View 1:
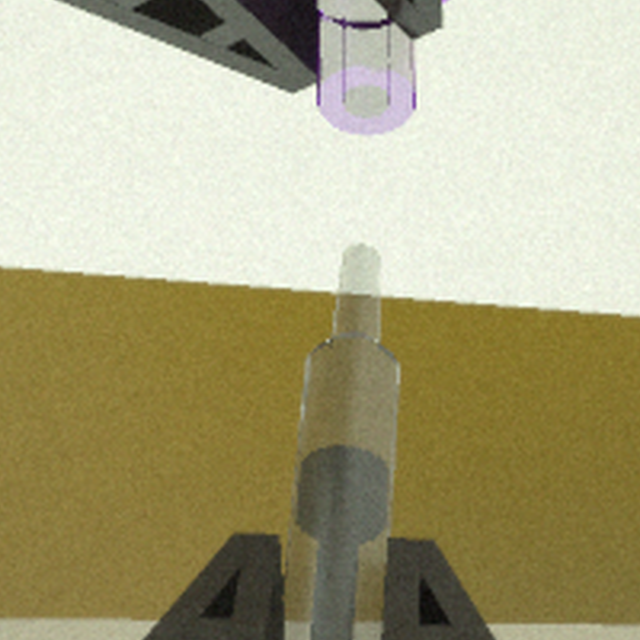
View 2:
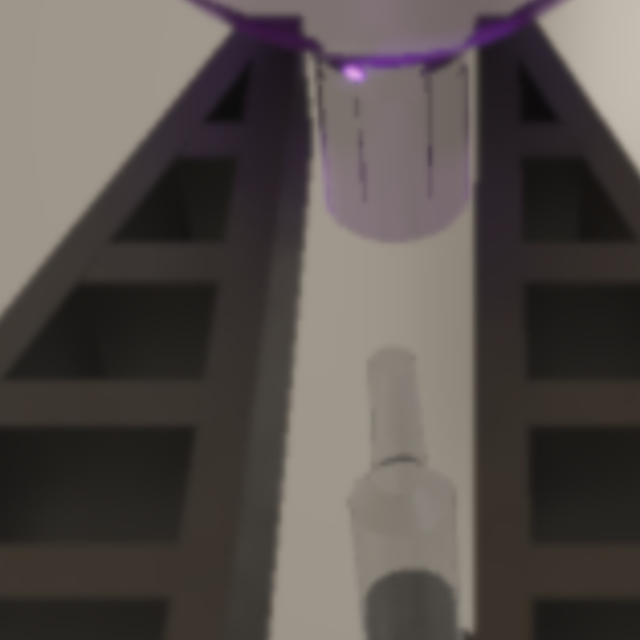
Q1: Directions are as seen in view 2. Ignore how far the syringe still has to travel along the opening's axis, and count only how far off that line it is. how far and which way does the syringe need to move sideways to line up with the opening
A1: 1 mm right
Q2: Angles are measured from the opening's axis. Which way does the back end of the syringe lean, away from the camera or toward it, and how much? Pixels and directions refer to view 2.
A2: Toward the camera, 11 degrees.
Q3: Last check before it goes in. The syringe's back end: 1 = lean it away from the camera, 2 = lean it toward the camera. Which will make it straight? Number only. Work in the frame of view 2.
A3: 1
